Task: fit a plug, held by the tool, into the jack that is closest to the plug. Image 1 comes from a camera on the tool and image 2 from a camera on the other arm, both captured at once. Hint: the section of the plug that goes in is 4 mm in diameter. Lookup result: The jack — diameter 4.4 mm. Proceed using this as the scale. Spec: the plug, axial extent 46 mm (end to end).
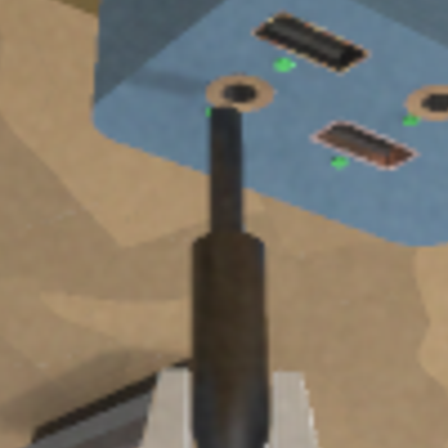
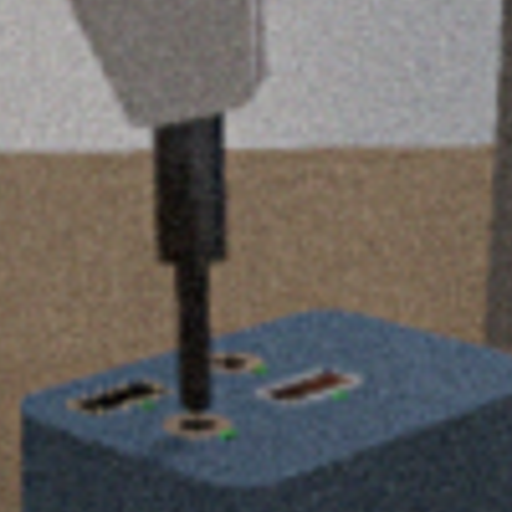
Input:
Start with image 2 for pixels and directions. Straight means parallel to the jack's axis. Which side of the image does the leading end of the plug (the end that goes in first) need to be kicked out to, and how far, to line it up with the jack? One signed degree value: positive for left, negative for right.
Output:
2°
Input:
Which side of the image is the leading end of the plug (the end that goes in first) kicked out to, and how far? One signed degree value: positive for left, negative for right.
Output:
-2°
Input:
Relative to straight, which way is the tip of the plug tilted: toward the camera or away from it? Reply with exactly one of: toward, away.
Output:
toward
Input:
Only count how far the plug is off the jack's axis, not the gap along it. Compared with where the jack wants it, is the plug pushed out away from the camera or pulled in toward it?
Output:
Pulled in
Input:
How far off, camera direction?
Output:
1.7 mm too close to the camera.
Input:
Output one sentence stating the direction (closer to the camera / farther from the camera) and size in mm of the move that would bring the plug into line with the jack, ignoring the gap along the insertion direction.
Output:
Move it 1.7 mm farther from the camera.
